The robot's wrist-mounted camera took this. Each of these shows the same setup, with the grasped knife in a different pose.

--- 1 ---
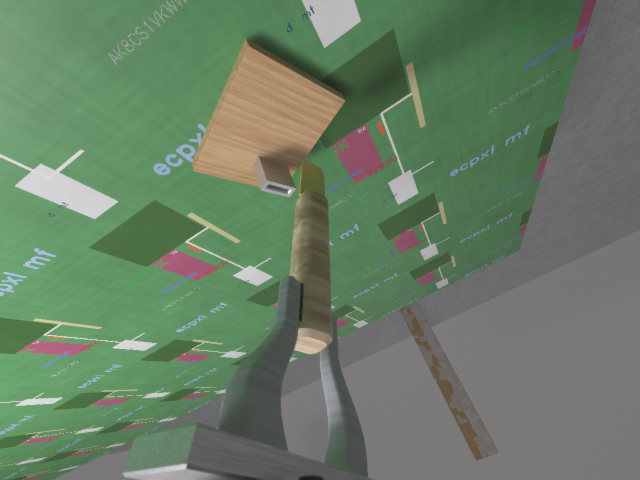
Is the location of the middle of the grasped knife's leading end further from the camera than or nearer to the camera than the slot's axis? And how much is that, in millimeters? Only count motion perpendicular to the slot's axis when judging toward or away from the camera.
nearer, 19.5 mm

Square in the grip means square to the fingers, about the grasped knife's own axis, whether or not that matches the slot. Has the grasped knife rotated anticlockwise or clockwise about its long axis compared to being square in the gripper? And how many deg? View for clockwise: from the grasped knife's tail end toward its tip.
anticlockwise, 25 degrees

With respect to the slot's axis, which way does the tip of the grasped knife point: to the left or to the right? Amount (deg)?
right, 15 degrees
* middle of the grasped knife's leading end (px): (313, 164)
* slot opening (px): (278, 189)
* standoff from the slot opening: 10.3 mm

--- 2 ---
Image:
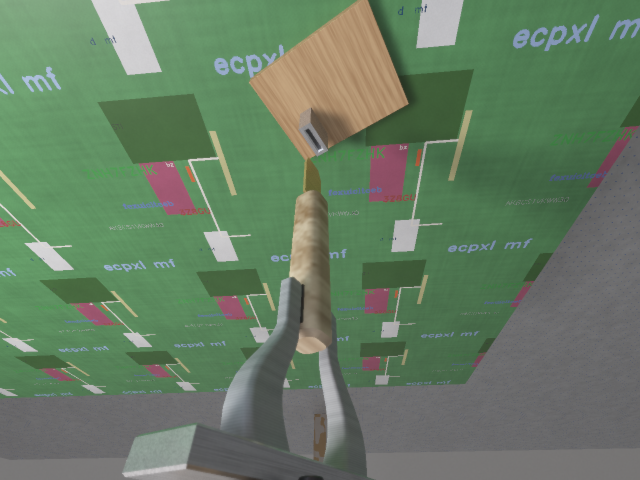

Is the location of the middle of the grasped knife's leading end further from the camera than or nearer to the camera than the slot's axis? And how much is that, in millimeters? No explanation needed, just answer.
0.0 mm

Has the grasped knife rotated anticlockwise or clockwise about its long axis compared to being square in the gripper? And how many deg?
0 degrees

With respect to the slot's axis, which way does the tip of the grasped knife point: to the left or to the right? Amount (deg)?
0 degrees
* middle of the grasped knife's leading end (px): (313, 164)
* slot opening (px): (313, 140)
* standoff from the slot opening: 29.7 mm
